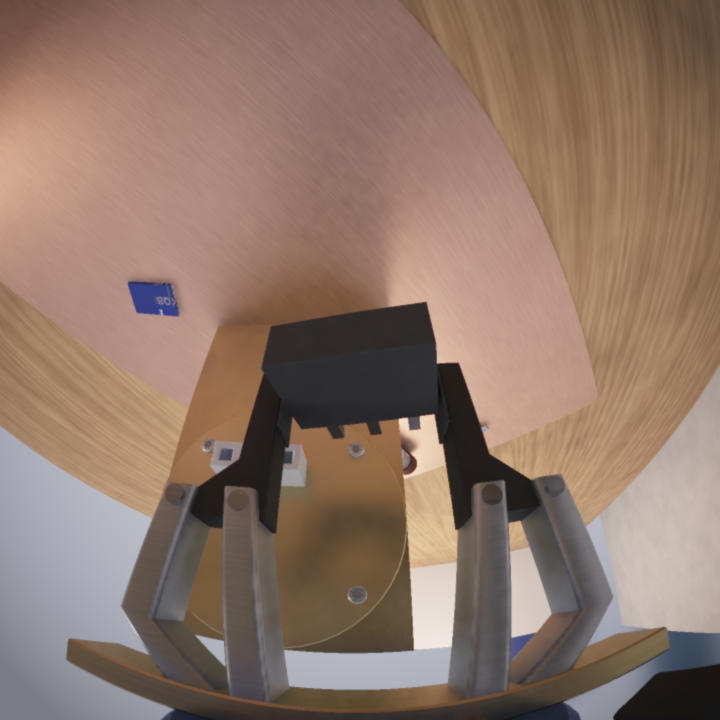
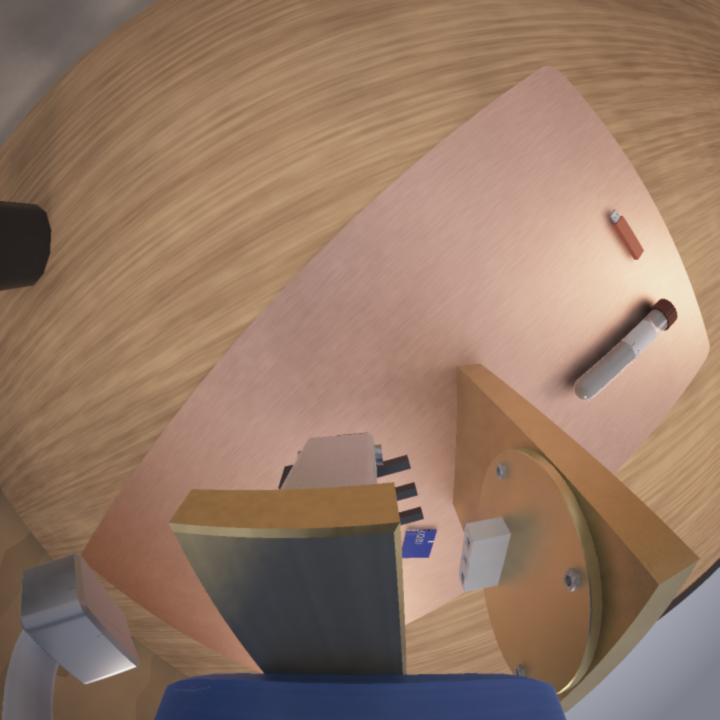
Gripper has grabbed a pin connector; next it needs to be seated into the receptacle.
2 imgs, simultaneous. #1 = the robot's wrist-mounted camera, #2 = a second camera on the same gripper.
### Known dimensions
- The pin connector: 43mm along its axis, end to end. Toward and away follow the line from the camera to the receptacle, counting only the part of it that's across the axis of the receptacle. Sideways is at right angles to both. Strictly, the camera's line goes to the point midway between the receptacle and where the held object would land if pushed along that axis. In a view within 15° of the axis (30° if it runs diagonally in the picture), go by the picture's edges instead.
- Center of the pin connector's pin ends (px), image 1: (376, 429)
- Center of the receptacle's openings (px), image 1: (254, 455)
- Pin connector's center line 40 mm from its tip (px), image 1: (348, 342)
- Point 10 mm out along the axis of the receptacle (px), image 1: (247, 442)
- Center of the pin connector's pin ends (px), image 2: (416, 488)
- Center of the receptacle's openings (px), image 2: (464, 560)
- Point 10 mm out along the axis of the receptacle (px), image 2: (442, 563)
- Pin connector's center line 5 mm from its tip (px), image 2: (402, 492)
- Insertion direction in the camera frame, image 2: [1.00, -0.09, -0.01]
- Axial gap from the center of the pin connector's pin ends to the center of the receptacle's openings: 22 mm
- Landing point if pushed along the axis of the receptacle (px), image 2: (475, 480)
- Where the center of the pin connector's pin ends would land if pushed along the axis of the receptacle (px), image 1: (373, 459)

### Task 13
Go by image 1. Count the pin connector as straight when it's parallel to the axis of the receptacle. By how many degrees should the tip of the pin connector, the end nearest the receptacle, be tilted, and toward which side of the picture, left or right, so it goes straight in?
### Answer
11° to the left

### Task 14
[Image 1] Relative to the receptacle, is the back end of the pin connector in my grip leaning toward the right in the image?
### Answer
No

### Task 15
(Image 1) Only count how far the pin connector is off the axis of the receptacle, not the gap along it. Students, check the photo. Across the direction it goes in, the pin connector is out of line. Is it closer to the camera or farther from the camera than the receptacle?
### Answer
Closer

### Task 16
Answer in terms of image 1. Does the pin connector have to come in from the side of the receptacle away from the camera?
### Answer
No

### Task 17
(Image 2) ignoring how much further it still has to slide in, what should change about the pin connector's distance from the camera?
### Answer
make it farther

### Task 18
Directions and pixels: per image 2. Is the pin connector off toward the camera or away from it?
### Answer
toward

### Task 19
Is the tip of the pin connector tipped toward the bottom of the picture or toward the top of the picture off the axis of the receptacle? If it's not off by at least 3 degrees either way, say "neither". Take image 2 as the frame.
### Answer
Up
